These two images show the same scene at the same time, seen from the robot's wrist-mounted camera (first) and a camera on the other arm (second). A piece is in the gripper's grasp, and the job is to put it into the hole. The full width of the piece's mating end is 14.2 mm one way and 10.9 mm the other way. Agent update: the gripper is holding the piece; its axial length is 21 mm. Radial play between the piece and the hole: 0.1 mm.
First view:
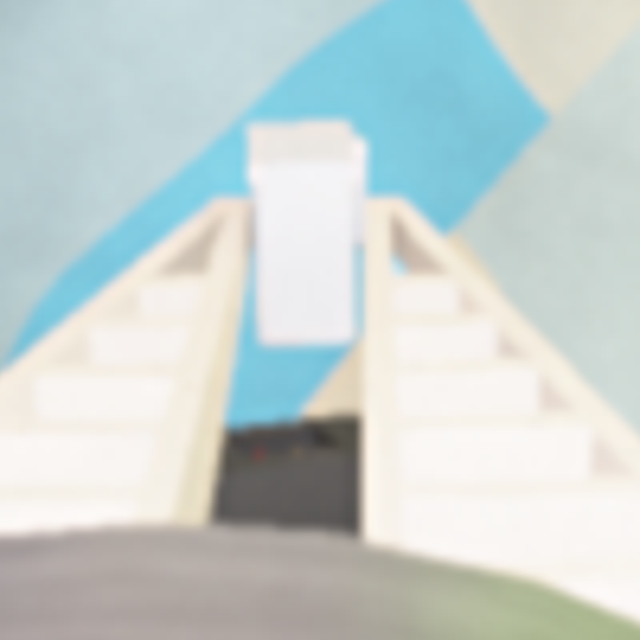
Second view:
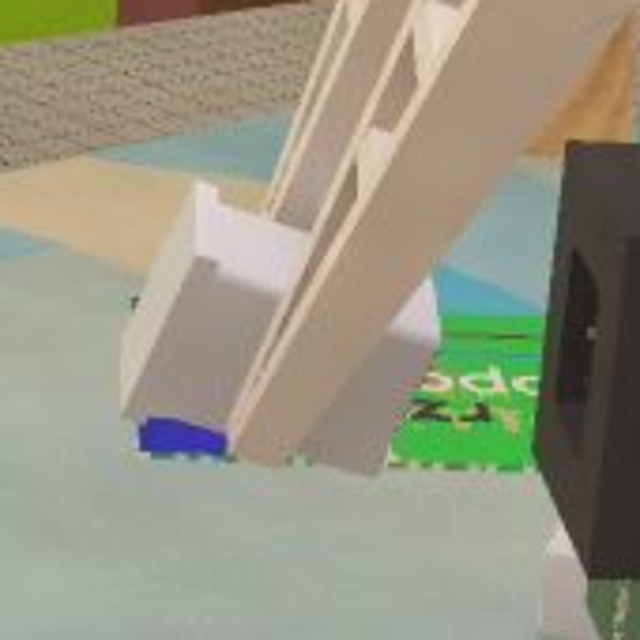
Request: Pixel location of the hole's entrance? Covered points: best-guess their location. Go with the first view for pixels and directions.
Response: x=283, y=440

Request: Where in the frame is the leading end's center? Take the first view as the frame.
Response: x=305, y=319

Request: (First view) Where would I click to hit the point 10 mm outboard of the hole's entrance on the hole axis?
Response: x=276, y=352

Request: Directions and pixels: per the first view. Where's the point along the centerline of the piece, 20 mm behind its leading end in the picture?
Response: x=300, y=151

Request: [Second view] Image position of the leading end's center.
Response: x=403, y=376

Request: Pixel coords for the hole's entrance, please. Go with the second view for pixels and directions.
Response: x=576, y=351

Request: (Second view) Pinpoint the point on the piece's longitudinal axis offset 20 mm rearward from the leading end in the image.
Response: x=169, y=300

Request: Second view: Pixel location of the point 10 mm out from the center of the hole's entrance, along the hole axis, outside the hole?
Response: x=451, y=347

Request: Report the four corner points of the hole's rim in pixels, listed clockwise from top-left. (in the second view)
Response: x=572, y=241, x=600, y=289, x=580, y=464, x=553, y=409

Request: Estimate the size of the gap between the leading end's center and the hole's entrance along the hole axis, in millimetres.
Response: 13 mm

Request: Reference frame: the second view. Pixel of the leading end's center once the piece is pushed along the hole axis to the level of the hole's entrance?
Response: x=559, y=380

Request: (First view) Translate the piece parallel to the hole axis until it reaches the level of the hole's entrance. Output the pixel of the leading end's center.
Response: x=314, y=430

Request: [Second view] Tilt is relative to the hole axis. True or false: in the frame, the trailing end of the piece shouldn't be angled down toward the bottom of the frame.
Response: False

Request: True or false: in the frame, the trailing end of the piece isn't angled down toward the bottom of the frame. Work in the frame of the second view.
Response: True

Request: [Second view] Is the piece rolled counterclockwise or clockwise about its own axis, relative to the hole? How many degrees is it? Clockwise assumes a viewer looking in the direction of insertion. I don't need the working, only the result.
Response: Clockwise, 12°

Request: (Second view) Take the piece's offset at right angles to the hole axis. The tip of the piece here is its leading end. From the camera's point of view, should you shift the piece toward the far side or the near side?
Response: The near side

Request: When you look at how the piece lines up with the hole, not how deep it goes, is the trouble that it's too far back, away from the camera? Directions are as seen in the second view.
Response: Yes

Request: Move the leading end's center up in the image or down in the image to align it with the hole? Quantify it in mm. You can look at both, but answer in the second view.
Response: Up, 2 mm

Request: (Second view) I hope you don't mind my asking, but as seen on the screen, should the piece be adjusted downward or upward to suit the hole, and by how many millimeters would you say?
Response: Upward, 2 mm

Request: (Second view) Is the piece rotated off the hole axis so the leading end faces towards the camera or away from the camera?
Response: Away

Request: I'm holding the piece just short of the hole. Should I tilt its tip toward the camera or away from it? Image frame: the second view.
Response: Toward the camera.

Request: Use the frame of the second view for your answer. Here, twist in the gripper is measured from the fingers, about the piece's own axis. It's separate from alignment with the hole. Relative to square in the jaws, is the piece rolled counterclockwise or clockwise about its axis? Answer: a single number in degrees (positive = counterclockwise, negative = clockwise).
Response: 4
